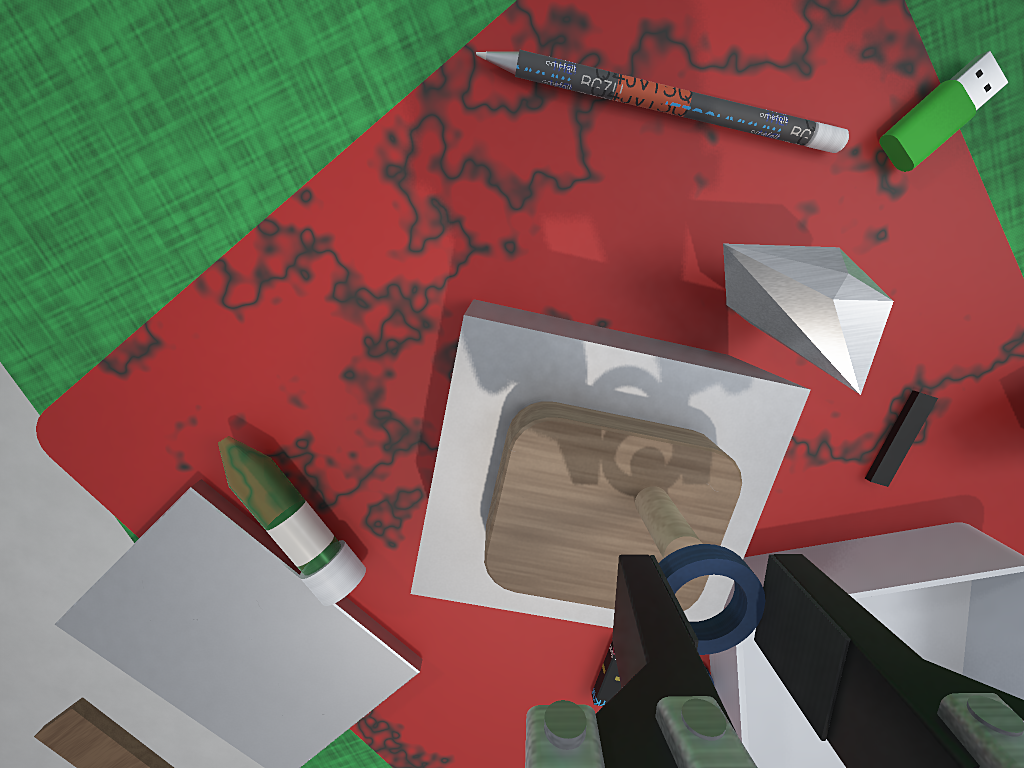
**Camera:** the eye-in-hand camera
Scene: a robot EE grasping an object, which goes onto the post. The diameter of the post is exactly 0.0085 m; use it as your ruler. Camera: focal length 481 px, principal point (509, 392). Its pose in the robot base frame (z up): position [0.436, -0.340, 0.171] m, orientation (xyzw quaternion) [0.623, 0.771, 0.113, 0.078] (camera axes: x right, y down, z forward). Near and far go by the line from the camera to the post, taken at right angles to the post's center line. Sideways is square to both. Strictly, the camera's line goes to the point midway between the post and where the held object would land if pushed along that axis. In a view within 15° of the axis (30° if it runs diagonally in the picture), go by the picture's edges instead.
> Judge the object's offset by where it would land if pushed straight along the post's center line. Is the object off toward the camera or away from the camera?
away from the camera

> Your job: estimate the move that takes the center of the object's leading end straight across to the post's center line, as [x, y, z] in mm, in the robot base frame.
[-2.6, -0.4, 0.0]

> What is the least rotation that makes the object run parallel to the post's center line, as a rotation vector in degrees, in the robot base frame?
[0, 0, 0]

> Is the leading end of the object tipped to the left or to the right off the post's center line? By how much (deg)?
0.0 deg

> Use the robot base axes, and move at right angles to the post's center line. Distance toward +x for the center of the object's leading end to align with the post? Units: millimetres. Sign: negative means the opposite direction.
-2.6

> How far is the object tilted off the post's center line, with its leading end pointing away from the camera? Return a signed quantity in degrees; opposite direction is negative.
0.0

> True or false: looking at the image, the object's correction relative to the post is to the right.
True

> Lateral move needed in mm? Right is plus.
1.6 mm
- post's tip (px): (684, 554)
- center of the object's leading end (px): (697, 590)
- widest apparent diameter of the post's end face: 42 px
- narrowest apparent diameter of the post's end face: 35 px
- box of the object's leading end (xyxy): [643, 543, 751, 635]
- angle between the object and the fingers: 0.0 deg
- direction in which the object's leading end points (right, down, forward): [-0.02, -0.27, 0.96]
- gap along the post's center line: 7.9 mm
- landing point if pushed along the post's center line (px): (682, 565)
